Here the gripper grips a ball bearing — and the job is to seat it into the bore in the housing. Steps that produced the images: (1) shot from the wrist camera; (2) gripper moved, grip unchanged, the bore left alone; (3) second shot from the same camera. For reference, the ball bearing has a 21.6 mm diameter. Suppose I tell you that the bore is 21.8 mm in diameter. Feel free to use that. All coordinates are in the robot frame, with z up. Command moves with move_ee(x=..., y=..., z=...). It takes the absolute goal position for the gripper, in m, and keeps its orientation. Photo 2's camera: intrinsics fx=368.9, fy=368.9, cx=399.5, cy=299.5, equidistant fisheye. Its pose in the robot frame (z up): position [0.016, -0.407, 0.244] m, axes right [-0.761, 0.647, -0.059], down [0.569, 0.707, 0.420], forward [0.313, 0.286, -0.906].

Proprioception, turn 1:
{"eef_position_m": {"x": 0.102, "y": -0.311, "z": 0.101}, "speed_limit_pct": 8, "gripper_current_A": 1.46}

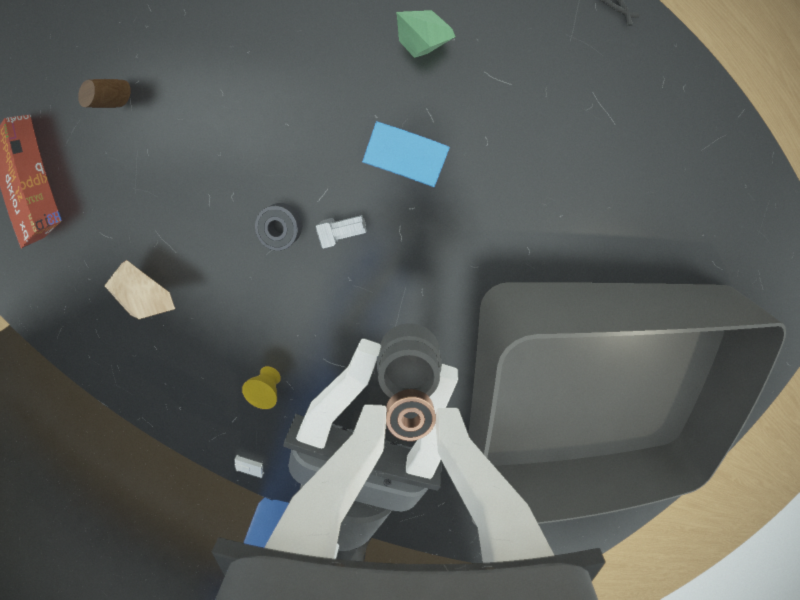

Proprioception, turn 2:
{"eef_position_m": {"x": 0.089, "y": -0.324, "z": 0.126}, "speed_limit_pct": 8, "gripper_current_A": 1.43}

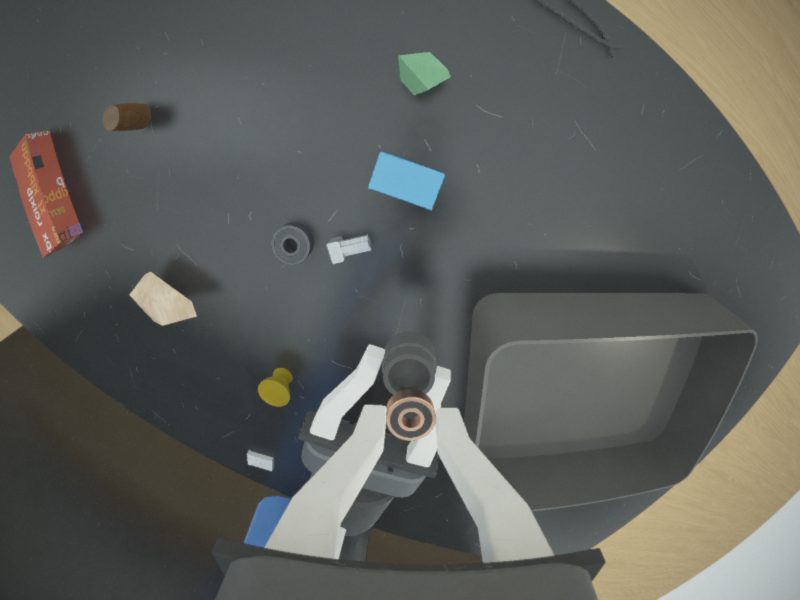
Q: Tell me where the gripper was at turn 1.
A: {"x": 0.102, "y": -0.311, "z": 0.101}

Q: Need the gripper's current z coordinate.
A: 0.126
